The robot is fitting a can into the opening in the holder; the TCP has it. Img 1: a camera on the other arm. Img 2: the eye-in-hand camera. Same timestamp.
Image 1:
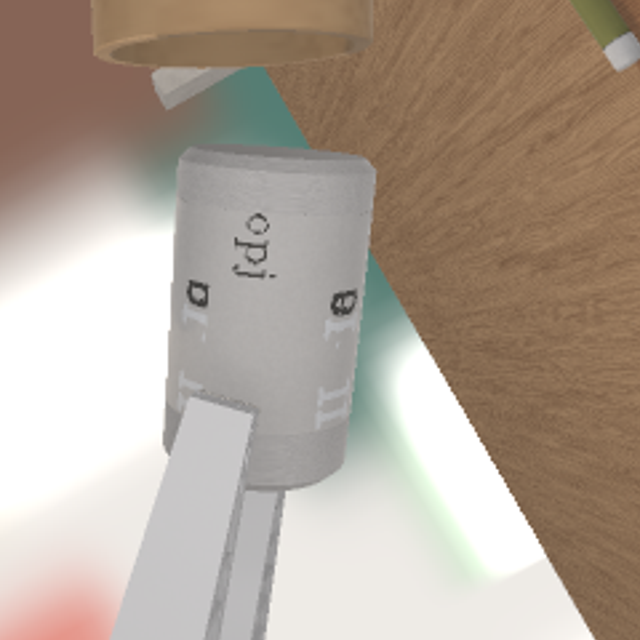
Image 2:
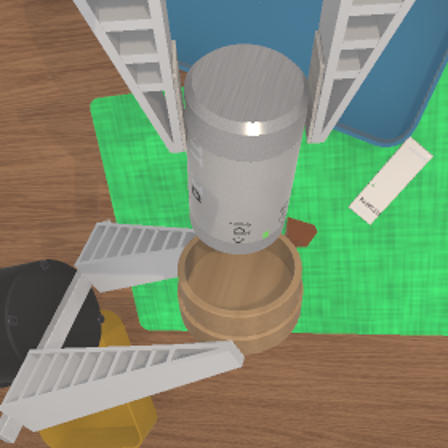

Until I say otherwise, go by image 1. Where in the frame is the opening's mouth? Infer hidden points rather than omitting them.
[232, 52]

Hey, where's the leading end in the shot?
[277, 151]

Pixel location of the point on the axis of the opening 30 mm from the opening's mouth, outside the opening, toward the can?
[237, 232]

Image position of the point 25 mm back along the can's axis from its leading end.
[265, 297]

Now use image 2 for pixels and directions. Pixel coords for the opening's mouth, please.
[239, 265]

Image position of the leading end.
[237, 218]

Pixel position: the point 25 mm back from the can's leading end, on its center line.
[241, 166]

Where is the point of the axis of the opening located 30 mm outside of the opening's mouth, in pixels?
[237, 204]

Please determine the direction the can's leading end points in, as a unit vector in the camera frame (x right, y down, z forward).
[-0.04, 0.42, 0.91]

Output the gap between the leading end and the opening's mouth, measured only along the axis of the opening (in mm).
17

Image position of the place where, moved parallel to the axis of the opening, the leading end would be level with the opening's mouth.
[238, 250]

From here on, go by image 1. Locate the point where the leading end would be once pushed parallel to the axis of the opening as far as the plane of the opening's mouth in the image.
[275, 48]

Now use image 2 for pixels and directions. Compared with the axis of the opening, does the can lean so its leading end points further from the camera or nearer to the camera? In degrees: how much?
7 degrees further

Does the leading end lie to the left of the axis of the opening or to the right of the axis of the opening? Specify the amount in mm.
0 mm

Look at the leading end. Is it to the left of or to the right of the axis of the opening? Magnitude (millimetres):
0 mm

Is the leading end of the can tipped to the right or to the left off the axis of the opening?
Left

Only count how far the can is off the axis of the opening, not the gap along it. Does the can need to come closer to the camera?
Yes.

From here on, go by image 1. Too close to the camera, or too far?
Too close.

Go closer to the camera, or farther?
Farther.
